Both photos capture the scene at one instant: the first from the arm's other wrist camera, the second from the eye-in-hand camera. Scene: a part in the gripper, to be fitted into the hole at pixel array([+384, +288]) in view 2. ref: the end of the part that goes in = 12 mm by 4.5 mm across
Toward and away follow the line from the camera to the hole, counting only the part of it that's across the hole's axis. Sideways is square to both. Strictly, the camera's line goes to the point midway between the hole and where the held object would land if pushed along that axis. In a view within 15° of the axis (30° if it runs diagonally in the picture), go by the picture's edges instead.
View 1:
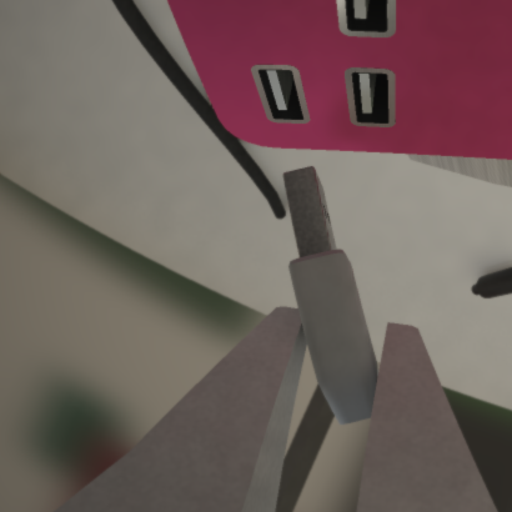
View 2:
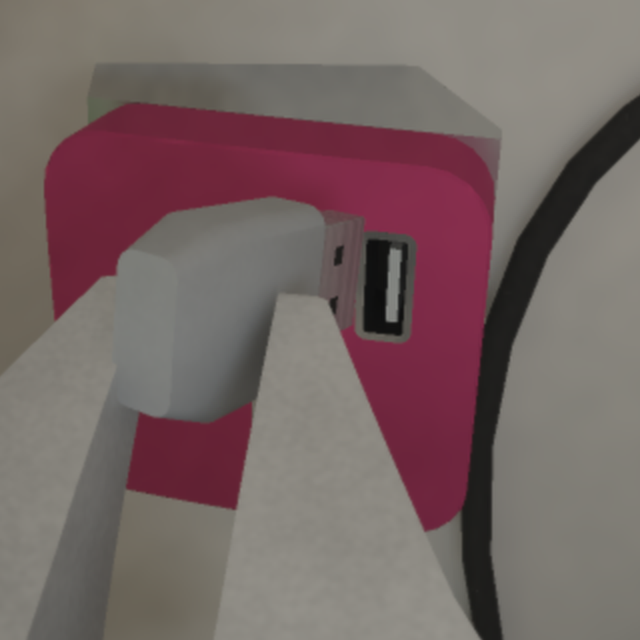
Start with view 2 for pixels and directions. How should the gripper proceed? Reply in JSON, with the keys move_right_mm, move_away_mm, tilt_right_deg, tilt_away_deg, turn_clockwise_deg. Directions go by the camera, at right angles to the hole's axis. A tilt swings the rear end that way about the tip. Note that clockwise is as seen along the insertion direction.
{"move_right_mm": 5.4, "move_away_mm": 5.4, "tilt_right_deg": 19, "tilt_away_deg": 8, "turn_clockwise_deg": -1}
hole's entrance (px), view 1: (282, 95)
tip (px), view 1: (303, 180)
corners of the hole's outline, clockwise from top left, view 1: (257, 68), (291, 69), (304, 120), (273, 118)
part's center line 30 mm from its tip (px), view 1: (354, 387)
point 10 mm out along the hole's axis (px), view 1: (269, 157)
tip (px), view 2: (340, 267)
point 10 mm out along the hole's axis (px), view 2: (373, 327)
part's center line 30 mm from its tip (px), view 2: (172, 324)
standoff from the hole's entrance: 9.9 mm
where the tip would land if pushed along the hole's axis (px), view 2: (355, 233)
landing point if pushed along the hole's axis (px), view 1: (313, 121)
